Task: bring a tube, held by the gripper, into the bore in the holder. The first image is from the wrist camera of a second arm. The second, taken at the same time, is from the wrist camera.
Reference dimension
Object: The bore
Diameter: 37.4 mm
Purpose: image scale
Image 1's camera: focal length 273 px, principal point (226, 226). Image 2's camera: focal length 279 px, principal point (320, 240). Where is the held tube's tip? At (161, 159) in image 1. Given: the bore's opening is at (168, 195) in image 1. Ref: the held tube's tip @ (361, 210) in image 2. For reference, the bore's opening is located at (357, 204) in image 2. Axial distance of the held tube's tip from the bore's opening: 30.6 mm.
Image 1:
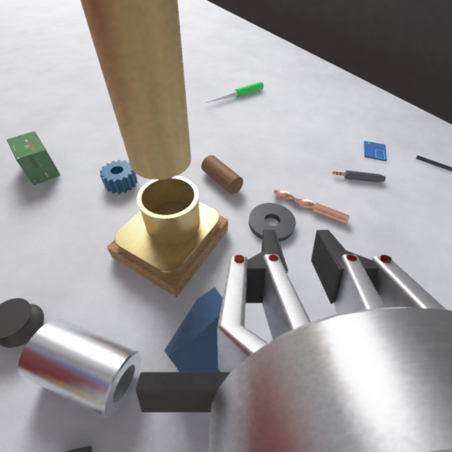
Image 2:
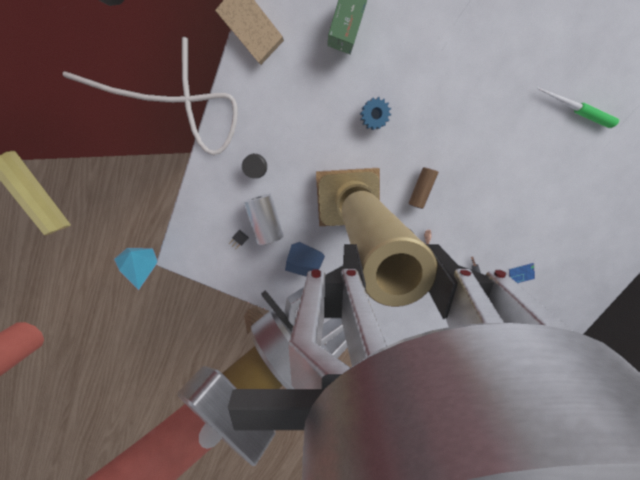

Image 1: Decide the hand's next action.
It's lined up and straight, so push it straight in.
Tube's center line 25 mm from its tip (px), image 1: (154, 122)
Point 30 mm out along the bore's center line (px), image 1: (161, 160)
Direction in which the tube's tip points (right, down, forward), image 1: [-0.03, 0.62, 0.78]
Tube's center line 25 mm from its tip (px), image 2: (365, 217)
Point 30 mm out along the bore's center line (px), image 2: (361, 210)
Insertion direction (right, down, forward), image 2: [0.00, -0.31, 0.95]
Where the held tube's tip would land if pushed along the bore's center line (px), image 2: (357, 204)
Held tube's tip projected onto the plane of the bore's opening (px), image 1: (168, 195)
